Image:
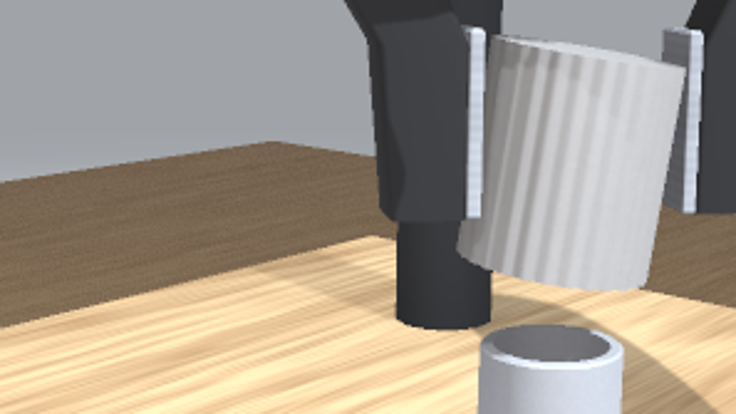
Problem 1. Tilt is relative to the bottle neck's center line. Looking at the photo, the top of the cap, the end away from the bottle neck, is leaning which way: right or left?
right

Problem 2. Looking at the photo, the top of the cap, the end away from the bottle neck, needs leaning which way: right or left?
left

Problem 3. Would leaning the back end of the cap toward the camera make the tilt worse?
No

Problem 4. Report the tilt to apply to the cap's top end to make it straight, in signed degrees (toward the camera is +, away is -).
+2°

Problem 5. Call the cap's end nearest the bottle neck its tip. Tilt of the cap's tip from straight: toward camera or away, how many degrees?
Toward, 2°
